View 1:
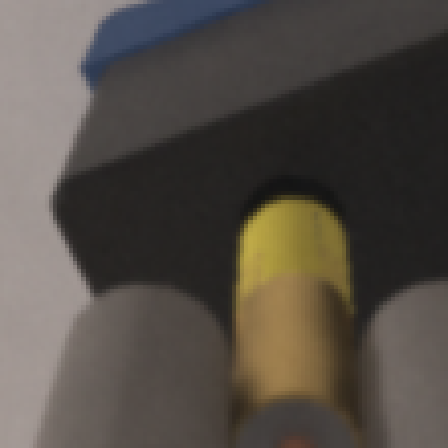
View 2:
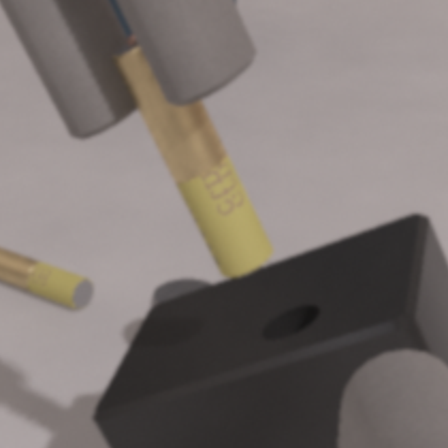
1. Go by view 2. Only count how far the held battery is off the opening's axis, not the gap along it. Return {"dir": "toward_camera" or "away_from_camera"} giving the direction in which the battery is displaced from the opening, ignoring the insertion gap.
{"dir": "toward_camera"}
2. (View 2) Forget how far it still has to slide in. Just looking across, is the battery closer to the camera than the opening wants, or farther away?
closer
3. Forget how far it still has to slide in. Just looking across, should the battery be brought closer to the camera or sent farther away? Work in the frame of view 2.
farther away
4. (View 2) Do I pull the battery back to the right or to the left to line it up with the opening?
right
